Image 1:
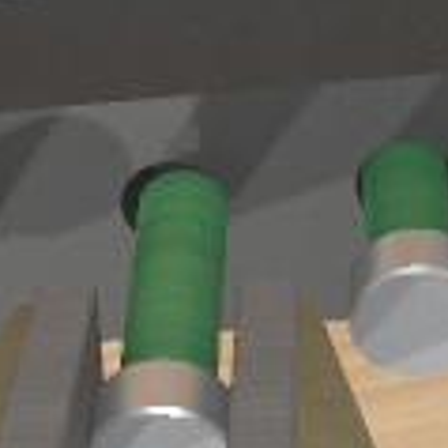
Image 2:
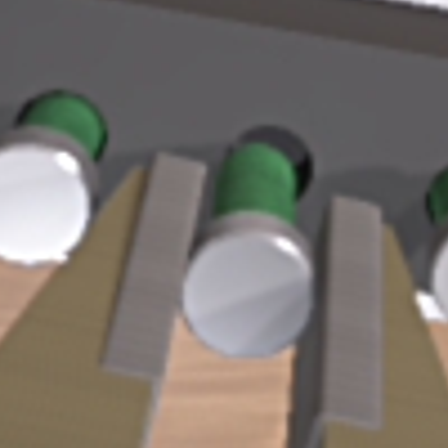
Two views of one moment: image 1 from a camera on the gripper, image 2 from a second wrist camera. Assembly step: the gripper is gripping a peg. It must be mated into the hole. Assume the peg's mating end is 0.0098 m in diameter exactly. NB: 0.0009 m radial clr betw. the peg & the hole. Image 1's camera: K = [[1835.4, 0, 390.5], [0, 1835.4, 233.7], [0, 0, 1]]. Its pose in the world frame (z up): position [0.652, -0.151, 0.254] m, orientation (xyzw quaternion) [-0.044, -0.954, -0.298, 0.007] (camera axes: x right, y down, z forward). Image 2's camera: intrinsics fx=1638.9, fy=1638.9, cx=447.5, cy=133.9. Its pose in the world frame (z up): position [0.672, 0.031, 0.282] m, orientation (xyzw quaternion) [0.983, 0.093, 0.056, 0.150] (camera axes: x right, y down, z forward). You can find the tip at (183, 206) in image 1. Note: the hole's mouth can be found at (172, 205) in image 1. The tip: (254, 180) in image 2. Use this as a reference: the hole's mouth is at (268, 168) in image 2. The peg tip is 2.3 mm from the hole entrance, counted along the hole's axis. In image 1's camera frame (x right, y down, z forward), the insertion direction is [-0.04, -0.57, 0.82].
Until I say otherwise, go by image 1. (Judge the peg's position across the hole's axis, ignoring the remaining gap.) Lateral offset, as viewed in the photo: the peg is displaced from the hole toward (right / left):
Right

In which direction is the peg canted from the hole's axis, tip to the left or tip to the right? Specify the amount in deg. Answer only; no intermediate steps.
0°

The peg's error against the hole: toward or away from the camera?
Toward

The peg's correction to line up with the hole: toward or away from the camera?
Away

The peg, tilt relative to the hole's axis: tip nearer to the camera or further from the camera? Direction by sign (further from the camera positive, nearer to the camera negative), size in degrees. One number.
-2

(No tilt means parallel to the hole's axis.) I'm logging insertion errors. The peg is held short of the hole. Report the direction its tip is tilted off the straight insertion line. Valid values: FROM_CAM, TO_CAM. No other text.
TO_CAM
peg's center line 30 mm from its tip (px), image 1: (167, 387)
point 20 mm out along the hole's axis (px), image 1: (161, 312)
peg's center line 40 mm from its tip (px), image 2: (247, 293)
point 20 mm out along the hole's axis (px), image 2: (265, 223)
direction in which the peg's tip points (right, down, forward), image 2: [-0.10, -0.27, 0.96]
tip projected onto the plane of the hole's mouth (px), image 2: (255, 174)
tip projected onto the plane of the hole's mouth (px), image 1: (184, 195)
